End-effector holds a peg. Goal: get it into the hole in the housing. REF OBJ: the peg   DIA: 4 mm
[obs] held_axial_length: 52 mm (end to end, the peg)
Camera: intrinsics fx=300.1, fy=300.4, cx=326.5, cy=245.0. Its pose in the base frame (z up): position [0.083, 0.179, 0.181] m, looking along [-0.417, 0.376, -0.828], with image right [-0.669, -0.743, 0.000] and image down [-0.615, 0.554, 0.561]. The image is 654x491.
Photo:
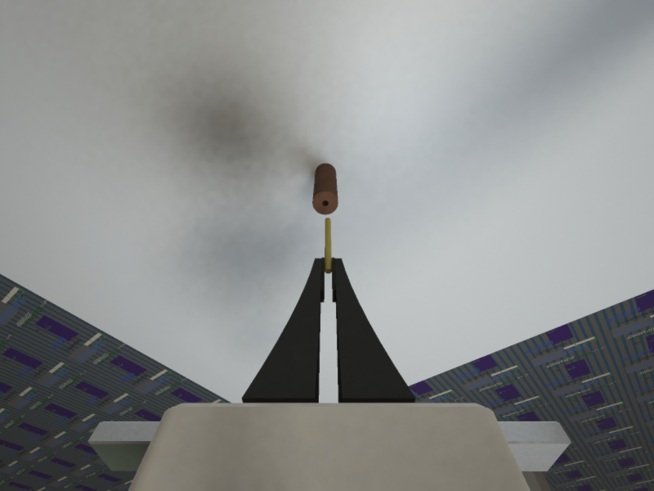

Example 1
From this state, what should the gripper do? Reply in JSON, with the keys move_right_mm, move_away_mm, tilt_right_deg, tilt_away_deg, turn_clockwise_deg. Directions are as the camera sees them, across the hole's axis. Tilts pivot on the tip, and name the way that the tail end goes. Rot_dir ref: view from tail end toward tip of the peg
{"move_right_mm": -1.8, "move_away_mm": -8.0, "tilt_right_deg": 0, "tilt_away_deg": -3, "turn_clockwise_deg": 0}
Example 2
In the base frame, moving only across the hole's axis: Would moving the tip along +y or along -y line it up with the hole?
-y
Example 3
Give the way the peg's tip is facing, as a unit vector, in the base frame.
[0.04, -0.04, -1.00]
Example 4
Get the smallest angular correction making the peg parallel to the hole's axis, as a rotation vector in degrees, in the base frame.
[2, 2, 0]
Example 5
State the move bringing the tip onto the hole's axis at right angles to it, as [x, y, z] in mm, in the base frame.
[7.1, -4.0, 0.0]
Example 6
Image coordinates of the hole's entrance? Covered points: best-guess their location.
[325, 203]
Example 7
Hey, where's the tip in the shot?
[327, 219]
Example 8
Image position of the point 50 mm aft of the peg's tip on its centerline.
[328, 269]
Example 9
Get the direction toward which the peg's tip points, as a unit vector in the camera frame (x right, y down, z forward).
[0.00, -0.61, 0.80]
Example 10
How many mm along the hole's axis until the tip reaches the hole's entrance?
9 mm
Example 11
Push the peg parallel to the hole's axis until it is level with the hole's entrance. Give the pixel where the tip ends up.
[327, 213]
